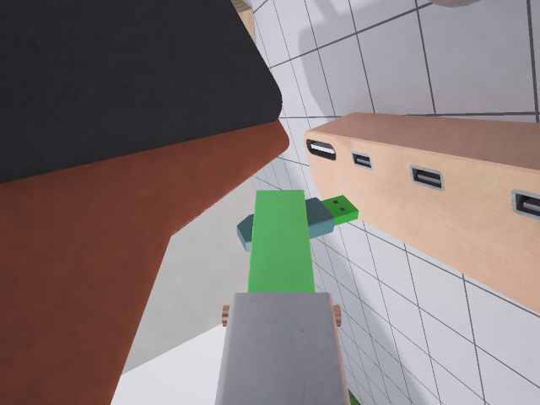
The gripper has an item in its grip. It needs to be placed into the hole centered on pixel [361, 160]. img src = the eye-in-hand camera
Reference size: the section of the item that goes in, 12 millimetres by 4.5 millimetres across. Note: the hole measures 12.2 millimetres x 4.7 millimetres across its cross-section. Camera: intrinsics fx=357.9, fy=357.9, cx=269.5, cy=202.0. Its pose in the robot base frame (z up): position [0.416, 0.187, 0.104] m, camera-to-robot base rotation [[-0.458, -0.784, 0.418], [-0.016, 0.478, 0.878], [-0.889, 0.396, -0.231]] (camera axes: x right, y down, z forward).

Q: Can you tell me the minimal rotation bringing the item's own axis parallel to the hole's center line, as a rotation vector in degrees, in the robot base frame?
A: [-7, -6, 0]
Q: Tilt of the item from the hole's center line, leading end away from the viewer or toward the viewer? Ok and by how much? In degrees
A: Away, 4°
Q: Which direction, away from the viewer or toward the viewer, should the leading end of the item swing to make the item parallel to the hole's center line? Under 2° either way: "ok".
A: Toward
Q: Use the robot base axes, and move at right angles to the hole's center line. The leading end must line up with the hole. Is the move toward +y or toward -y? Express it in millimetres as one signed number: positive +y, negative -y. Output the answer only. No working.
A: -8
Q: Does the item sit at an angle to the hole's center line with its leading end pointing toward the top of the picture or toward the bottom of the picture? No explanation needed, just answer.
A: Down
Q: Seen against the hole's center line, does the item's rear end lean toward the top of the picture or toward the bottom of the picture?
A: Up
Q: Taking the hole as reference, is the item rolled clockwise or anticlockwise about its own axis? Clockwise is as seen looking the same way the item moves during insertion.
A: Clockwise
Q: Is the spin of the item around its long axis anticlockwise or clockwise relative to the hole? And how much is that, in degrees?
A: Clockwise, 18°
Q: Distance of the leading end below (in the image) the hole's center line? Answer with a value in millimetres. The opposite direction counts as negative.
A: 15
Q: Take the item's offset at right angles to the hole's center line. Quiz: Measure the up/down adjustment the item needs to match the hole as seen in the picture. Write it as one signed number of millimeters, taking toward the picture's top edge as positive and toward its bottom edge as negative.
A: +15 mm
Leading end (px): [350, 206]
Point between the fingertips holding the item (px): [280, 219]
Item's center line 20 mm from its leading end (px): [306, 219]
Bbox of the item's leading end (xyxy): [342, 194, 359, 219]
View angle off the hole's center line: 61°
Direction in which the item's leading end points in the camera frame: [0.92, -0.24, 0.29]
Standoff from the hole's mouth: 12 mm
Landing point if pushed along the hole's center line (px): [375, 194]
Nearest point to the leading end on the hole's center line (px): [336, 171]
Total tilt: 10°
